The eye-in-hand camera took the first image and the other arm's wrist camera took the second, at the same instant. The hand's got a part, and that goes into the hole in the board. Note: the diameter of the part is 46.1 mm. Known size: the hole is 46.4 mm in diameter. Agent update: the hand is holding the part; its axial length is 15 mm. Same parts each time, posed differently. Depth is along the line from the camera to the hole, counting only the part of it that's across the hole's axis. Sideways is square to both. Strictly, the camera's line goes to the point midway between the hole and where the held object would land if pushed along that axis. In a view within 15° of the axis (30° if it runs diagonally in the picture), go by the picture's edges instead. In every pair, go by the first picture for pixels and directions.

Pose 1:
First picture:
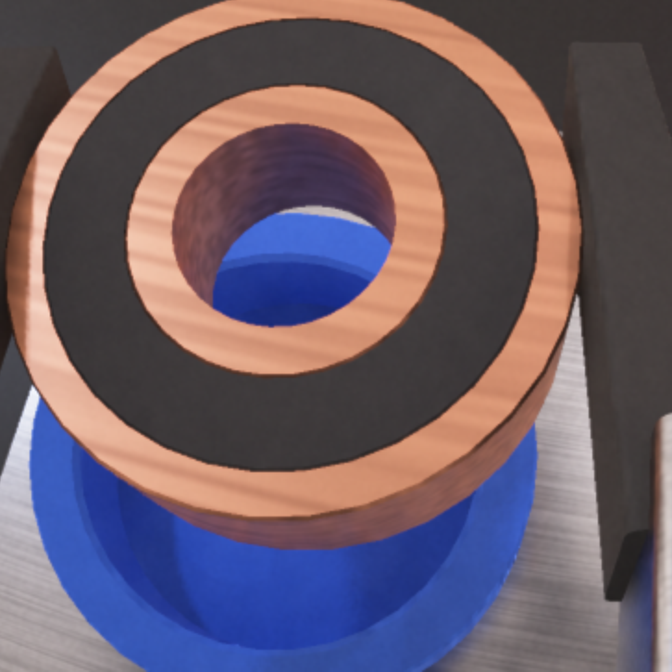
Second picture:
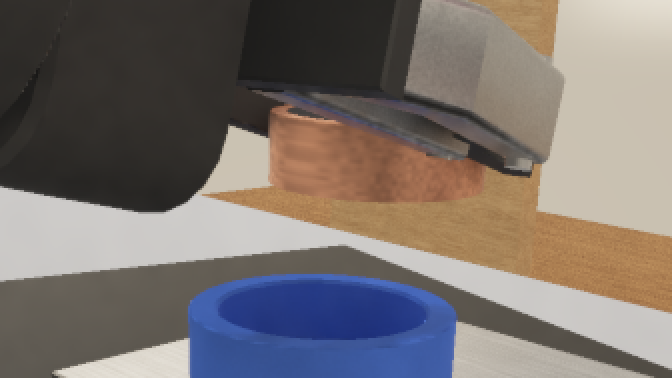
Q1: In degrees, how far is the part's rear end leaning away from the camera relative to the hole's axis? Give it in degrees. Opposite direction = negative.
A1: -0.1
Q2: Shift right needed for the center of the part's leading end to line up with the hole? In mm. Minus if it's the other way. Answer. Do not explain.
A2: -10.4
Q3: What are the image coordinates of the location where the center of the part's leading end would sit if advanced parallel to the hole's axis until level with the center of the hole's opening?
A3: (342, 384)
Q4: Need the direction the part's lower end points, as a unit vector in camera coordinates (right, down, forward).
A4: [0.00, 0.53, 0.85]

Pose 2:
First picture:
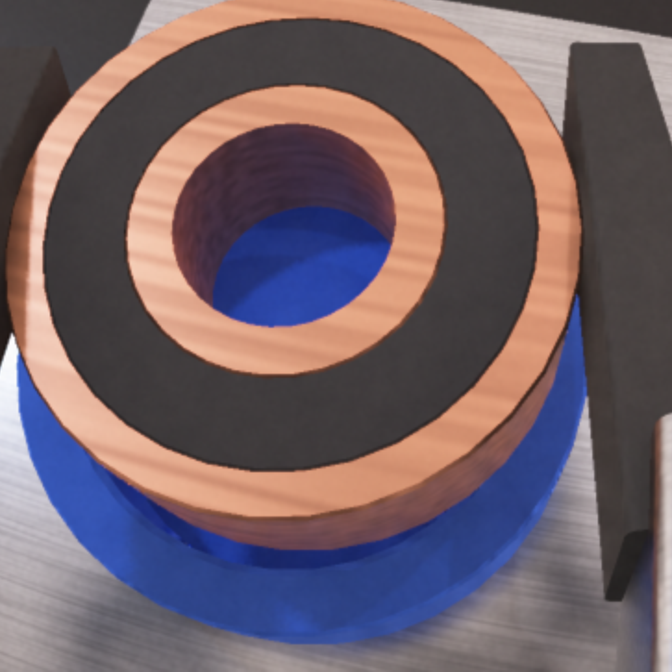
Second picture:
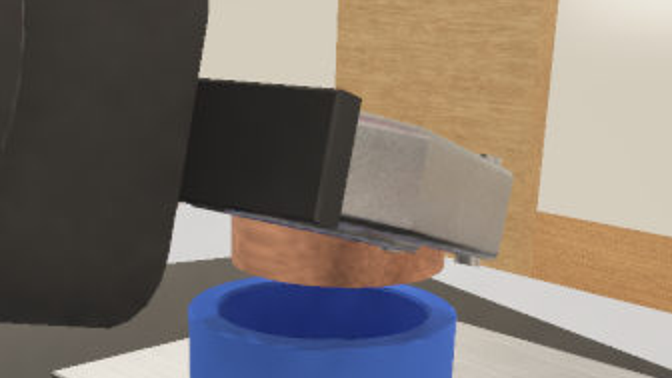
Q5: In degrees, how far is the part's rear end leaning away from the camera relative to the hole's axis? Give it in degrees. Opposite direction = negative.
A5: 0.0
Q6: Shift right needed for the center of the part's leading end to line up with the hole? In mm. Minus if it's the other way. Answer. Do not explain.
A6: -3.1
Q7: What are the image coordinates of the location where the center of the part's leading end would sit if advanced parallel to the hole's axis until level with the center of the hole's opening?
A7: (323, 335)
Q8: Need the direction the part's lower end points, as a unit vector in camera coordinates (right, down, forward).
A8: [0.00, 0.53, 0.85]
